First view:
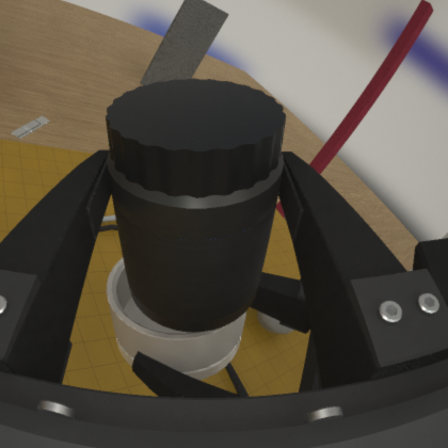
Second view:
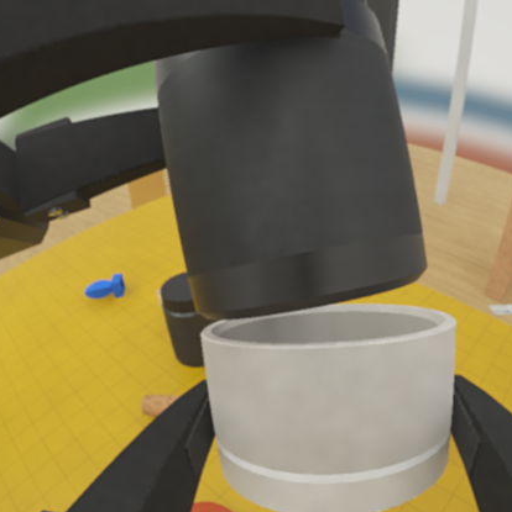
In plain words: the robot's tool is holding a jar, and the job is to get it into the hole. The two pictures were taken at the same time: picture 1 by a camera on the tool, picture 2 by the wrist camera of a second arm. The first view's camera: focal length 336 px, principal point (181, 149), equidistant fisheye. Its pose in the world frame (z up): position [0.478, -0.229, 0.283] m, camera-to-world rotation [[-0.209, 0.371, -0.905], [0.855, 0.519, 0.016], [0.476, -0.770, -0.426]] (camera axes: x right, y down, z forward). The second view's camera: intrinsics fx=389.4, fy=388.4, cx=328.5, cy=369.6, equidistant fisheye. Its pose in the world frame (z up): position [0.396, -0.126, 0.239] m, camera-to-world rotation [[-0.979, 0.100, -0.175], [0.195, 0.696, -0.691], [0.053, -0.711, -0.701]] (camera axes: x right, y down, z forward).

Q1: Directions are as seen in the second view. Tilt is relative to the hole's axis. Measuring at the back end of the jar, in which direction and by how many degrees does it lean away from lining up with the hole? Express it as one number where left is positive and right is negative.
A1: +7°
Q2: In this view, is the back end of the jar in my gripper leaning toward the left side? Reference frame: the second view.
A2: Yes
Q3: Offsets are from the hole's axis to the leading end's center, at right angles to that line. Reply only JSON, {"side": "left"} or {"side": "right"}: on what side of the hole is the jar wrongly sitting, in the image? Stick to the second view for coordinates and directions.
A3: {"side": "left"}
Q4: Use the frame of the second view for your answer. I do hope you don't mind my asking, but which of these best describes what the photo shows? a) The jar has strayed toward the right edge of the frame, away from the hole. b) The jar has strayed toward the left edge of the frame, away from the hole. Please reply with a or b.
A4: b
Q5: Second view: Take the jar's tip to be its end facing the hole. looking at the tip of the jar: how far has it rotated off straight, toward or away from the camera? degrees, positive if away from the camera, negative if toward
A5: +2°
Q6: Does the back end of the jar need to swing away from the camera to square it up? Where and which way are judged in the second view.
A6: Yes
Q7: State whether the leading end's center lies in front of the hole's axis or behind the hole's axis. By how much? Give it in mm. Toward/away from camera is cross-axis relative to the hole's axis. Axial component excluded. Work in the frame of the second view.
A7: In front, 7.9 mm
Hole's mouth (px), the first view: (178, 281)
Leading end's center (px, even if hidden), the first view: (193, 279)
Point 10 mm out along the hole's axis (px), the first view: (178, 264)
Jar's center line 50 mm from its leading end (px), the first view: (195, 175)
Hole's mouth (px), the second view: (327, 318)
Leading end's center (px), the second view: (312, 292)
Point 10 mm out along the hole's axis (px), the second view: (325, 277)
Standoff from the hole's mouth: 7.2 mm
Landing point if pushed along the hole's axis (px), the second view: (314, 324)
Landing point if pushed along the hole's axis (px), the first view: (193, 291)
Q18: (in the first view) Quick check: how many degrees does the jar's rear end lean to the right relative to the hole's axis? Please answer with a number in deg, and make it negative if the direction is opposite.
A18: -1
